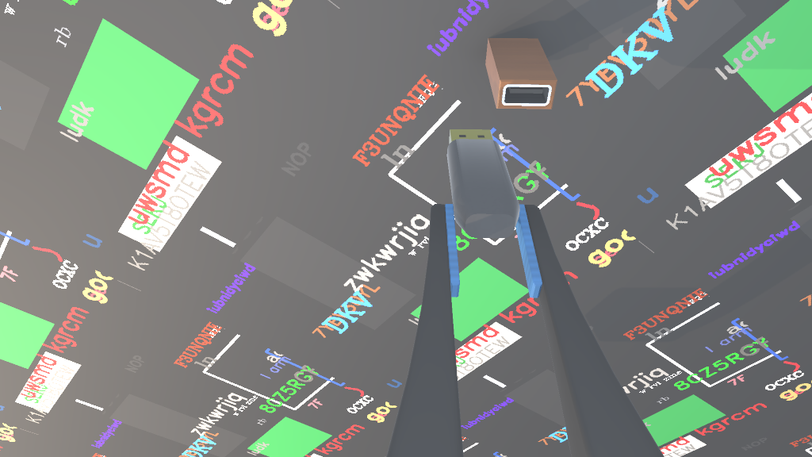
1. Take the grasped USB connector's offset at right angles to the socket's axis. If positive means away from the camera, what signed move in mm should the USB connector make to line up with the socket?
-3.7 mm

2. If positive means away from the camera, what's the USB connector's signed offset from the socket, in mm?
+3.7 mm

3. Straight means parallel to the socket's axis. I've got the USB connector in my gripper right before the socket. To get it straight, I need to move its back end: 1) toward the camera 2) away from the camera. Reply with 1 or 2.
2

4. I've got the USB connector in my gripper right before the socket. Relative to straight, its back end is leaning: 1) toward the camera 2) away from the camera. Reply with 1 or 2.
1

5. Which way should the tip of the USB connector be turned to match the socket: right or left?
Right

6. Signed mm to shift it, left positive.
-18.9 mm

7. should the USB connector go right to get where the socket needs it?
yes
